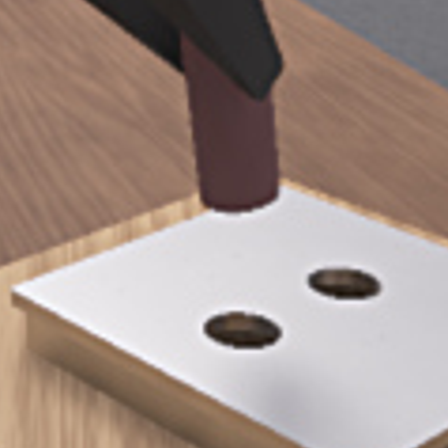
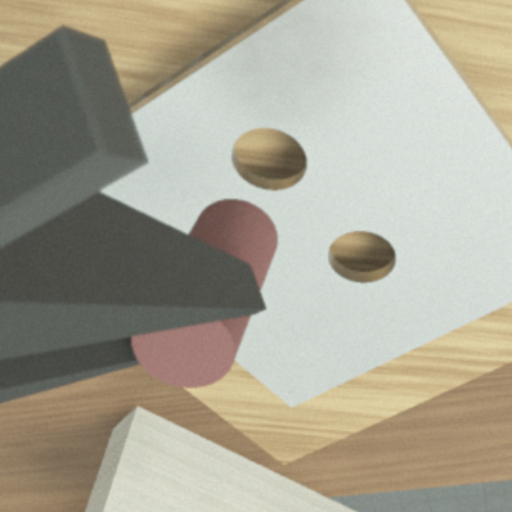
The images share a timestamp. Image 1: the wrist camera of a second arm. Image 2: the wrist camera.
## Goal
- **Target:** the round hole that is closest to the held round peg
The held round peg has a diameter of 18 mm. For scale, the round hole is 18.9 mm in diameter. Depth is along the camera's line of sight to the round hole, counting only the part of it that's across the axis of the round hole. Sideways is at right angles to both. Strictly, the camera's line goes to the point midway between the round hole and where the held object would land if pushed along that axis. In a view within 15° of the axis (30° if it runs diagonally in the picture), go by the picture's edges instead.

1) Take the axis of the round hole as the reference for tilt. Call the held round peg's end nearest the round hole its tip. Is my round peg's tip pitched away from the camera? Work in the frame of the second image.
Yes.
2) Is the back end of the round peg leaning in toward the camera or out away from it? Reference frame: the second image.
toward
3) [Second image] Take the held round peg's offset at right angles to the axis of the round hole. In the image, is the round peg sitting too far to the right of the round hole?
No
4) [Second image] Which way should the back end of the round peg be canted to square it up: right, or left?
It should be canted right.
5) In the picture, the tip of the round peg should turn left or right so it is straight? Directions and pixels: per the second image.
left
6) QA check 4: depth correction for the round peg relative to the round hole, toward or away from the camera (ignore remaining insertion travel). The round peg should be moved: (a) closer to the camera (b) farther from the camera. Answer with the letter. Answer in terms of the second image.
b
